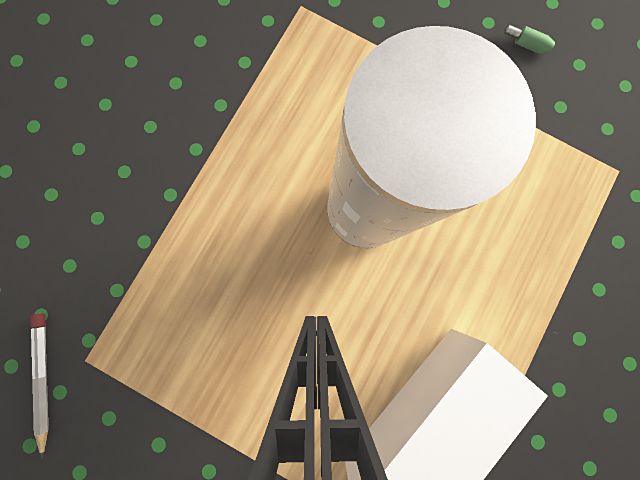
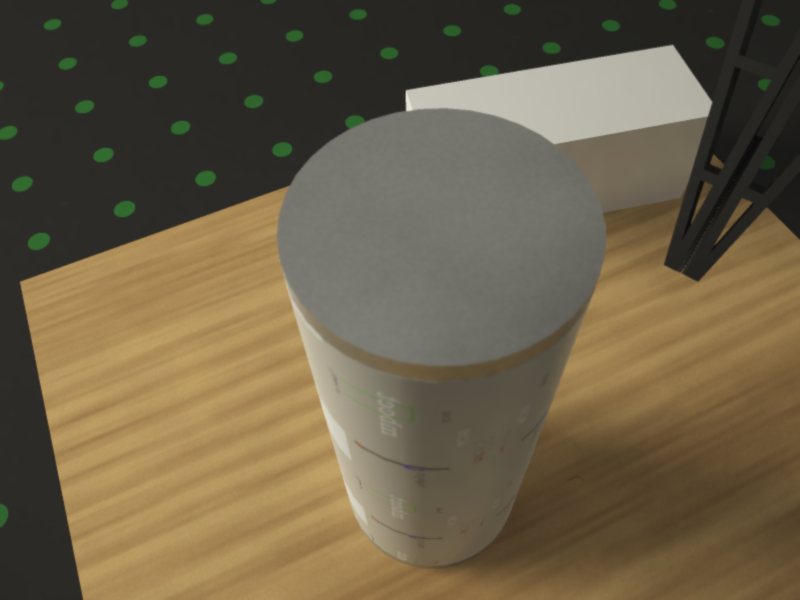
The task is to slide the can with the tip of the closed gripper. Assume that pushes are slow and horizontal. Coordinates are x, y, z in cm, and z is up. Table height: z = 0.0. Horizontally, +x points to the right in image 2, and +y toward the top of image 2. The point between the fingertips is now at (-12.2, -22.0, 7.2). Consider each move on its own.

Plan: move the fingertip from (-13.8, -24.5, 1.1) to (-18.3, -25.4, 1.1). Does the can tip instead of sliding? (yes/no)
no

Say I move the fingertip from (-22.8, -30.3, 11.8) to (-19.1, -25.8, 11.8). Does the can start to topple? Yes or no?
Yes

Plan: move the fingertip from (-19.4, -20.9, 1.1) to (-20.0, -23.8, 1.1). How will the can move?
It slides along, and stays upright.

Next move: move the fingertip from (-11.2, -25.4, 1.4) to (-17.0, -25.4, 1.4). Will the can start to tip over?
No.

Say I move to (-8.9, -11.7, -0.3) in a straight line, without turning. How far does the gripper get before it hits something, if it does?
About 7.6 cm
